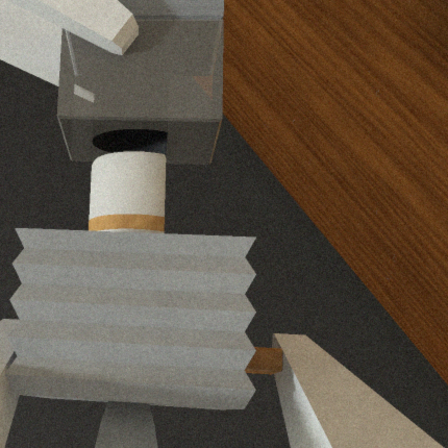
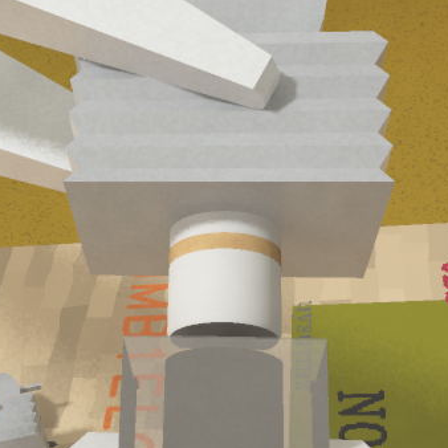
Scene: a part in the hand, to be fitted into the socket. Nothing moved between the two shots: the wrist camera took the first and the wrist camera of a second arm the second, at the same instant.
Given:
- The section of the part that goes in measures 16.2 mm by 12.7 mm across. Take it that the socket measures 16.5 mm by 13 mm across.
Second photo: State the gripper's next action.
It's lined up and straight, so guide it straight in.
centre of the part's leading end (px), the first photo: x=138, y=163
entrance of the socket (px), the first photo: x=139, y=143
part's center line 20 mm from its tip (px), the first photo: x=134, y=278
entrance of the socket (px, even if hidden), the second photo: x=223, y=364
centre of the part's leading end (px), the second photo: x=223, y=339
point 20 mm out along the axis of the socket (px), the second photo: x=225, y=234
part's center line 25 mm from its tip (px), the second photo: x=225, y=181
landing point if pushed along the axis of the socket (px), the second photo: x=223, y=364
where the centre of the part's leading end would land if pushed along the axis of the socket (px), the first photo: x=139, y=143
